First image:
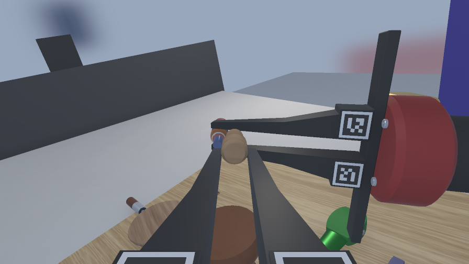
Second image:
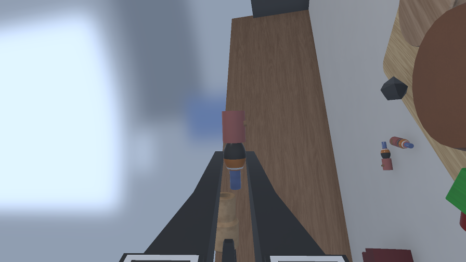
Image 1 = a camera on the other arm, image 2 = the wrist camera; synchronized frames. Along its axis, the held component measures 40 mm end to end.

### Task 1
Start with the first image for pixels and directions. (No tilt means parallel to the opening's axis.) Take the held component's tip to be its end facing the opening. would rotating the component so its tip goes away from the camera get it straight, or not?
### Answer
no
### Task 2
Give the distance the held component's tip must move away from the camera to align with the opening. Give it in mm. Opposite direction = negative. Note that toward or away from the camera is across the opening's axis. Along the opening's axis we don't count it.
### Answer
-6.4
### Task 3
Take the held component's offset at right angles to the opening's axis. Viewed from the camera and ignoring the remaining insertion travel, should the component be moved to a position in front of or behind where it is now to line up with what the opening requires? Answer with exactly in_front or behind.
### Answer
in_front
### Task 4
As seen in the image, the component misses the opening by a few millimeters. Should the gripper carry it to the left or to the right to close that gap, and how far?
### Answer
To the right, 9.7 mm
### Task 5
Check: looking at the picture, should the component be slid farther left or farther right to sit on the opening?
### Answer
Farther right
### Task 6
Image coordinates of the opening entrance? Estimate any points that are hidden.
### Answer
[234, 137]
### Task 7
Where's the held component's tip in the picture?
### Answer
[217, 145]
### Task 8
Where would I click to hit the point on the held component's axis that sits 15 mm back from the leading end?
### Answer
[219, 136]
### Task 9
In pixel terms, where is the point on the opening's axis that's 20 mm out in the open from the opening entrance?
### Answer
[234, 127]
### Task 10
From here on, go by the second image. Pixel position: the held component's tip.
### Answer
[235, 188]
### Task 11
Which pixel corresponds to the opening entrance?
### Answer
[224, 195]
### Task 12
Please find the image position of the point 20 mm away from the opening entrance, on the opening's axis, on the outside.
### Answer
[224, 153]
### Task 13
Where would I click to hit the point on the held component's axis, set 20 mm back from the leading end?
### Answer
[234, 149]
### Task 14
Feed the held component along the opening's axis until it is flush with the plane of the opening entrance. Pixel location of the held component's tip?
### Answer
[235, 188]
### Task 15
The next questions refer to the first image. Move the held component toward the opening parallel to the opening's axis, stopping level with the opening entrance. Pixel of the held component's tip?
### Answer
[217, 145]
